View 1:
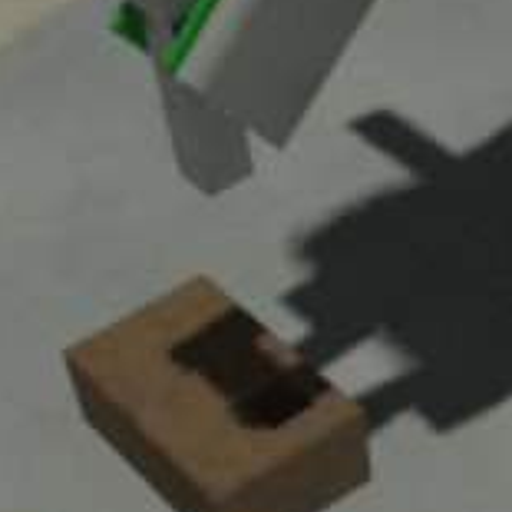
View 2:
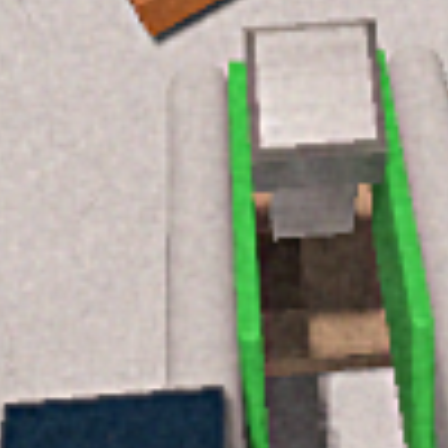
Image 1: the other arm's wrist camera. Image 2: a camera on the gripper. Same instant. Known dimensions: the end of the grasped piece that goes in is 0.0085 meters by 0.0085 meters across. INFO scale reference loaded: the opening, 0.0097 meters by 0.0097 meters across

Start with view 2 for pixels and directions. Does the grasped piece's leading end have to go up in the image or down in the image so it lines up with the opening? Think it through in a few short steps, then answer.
Bottom at (309, 194), opening at (264, 271)
Gap along the axis ≈ 44.2 mm
Pushed straight in, it lands at (305, 264)
Its miss has a component of 7.4 px up in the image
Scale that way ≈ 8.1 px/mm
Offset = 7.4 / 8.1 = 0.9 mm
So: Down

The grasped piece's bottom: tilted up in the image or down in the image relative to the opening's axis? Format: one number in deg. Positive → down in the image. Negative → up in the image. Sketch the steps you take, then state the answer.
Bottom at (309, 194)
30 mm back along its center line: (312, 120)
If it were straight, that would be at (312, 128)
The difference has a component of 8.3 px up in the image
At about 10.93 px/mm, that's 8.3 / 10.93 = 0.8 mm
Its top leans asin(0.8 / 30) = 2° that way, so its bottom points down in the image
So: 2

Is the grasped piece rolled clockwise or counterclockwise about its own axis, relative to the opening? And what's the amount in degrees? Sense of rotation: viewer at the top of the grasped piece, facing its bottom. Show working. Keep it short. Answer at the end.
Across its bottom, its midline runs from (270, 197) to (348, 191)
Matched to the opening, that would run from (270, 197) to (348, 191)
So it's rolled about 0°
So: 0°
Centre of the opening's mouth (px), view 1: (277, 402)
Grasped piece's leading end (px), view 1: (216, 173)
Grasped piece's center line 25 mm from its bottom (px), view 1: (183, 20)
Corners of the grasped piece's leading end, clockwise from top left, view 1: (179, 173), (223, 149), (254, 173), (209, 198)
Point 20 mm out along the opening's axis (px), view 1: (261, 313)
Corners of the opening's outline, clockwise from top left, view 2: (225, 235), (298, 229), (304, 308), (229, 314)
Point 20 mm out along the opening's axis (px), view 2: (262, 244)
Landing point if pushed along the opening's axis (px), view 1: (257, 387)

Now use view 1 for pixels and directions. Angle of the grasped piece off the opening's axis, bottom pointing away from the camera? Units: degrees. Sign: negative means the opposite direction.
1
